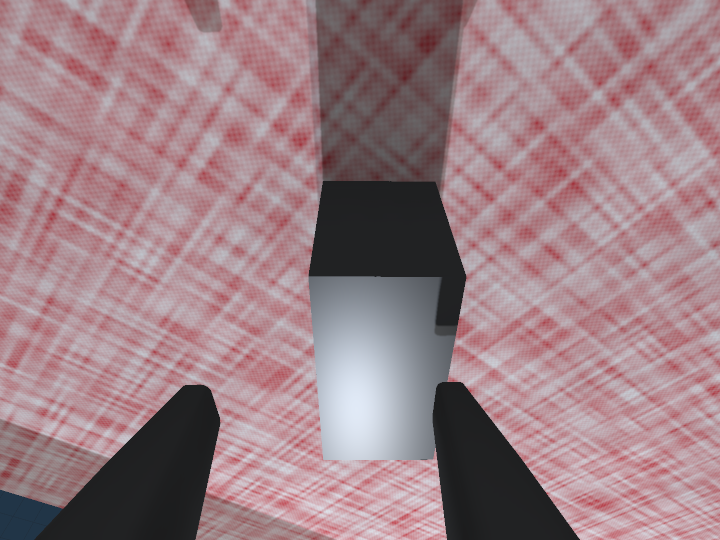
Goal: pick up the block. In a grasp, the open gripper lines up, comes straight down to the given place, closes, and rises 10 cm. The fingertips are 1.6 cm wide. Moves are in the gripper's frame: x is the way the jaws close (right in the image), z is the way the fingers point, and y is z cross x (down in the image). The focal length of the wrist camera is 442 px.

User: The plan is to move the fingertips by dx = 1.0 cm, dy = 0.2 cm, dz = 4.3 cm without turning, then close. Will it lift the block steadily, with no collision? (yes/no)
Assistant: yes

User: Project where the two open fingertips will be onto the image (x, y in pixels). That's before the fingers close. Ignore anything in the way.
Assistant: (280, 301) and (446, 299)

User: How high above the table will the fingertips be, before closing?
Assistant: 2.4 cm

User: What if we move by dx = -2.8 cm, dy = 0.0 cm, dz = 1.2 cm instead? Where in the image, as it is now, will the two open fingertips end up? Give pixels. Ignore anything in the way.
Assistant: (126, 367) and (326, 365)

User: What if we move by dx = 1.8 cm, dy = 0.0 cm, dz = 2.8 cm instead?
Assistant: (298, 326) and (480, 324)
